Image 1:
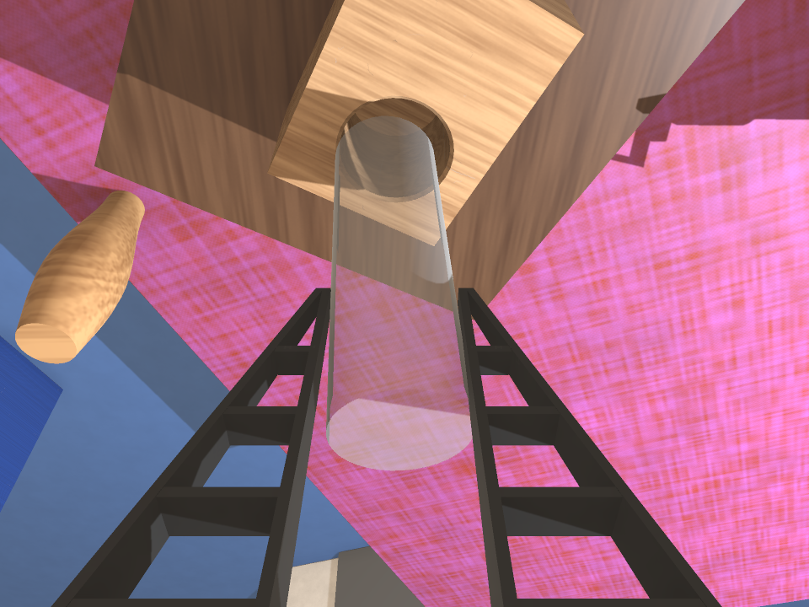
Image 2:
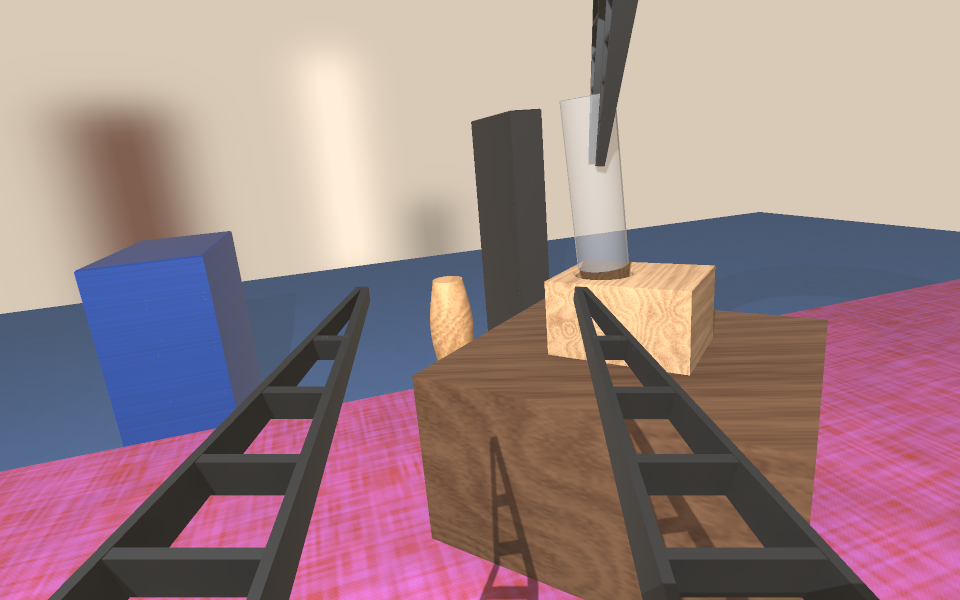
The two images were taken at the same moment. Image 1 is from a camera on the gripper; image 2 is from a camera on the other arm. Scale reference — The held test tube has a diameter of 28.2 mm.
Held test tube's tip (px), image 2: (603, 266)
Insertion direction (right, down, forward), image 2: [0.08, 0.96, 0.26]
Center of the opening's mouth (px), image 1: (394, 152)
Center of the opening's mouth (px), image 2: (604, 272)
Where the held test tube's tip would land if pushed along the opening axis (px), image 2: (603, 271)
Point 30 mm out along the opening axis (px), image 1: (393, 210)
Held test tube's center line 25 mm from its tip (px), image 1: (388, 213)
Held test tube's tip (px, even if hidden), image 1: (384, 158)
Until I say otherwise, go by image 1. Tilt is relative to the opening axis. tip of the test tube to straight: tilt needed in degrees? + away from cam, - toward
+4°
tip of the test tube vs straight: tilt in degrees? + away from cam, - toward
-4°
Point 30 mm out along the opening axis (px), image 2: (603, 219)
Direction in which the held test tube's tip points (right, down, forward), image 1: [-0.05, -0.73, 0.69]
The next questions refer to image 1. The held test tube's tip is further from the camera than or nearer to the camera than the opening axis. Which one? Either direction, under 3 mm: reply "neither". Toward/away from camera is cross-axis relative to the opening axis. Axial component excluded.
neither
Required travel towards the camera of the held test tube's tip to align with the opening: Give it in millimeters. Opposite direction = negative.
0
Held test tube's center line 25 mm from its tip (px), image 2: (599, 222)
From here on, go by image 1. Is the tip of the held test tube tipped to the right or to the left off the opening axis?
Left
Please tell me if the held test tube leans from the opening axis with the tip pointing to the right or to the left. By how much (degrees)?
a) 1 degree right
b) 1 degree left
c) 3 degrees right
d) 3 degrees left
d
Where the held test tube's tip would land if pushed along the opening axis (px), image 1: (385, 153)
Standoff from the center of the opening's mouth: 3 mm
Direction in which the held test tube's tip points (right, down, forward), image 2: [0.16, 0.94, 0.31]
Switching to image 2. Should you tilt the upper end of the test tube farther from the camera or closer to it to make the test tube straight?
farther
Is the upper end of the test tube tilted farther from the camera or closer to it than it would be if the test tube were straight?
closer
